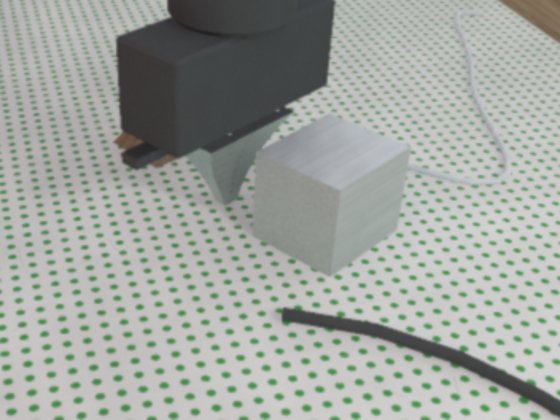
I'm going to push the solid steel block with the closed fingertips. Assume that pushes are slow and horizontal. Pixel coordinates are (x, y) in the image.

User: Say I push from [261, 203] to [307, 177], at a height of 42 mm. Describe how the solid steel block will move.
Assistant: It slides along with almost no turn.

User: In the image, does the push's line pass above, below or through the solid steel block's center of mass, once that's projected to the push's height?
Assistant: Through it

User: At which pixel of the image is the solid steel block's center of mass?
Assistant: [329, 192]

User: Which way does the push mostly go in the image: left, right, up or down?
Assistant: right
